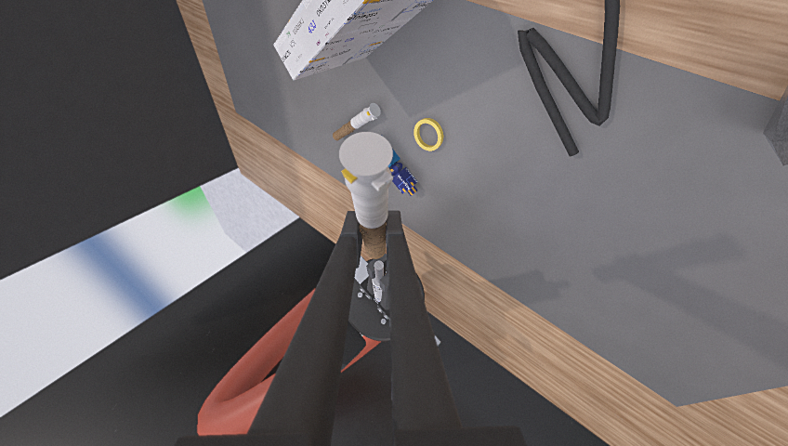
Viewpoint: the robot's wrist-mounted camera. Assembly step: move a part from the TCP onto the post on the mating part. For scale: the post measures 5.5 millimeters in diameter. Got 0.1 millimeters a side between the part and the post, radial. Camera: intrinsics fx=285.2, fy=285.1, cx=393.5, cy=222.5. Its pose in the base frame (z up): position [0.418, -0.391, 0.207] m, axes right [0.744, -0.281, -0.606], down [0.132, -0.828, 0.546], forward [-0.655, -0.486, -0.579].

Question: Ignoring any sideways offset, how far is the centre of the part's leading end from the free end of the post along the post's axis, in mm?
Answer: Hard to tell from nearly end-on: probably 13 to 30 mm. A look from the side would help.
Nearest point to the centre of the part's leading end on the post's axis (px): (378, 250)
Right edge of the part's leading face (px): (385, 248)
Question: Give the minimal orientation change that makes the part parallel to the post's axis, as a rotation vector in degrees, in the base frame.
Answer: [0, 0, 0]
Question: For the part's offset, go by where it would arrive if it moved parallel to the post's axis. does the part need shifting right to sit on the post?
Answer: yes
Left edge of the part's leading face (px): (365, 250)
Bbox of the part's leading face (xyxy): [365, 239, 385, 259]
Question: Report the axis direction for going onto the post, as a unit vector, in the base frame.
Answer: [-0.57, -0.76, -0.29]
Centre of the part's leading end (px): (375, 249)
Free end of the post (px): (378, 265)
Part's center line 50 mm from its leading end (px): (370, 202)
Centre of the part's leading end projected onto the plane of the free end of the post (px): (376, 264)
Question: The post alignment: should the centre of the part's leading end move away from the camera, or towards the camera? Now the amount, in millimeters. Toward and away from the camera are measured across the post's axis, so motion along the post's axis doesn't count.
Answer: Towards, 0.8 mm
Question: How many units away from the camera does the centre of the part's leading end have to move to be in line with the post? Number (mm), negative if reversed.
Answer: -0.8
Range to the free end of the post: 16.6 cm
